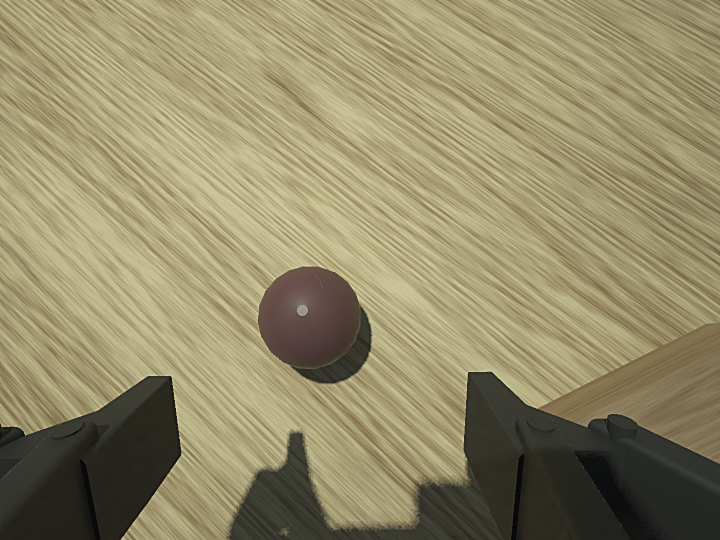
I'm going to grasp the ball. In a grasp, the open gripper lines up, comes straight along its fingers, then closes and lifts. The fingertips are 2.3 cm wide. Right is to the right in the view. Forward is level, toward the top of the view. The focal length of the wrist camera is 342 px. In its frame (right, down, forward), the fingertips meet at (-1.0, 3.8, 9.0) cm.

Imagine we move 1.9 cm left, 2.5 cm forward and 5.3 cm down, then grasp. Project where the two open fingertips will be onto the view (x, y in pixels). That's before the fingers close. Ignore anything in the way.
(203, 331) and (380, 329)

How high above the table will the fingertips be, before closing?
4.0 cm

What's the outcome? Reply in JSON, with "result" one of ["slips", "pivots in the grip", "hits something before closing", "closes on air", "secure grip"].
{"result": "slips"}

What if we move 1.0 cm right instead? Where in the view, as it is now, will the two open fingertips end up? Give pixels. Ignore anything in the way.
(213, 416) and (501, 412)

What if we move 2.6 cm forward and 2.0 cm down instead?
(217, 322) and (442, 320)
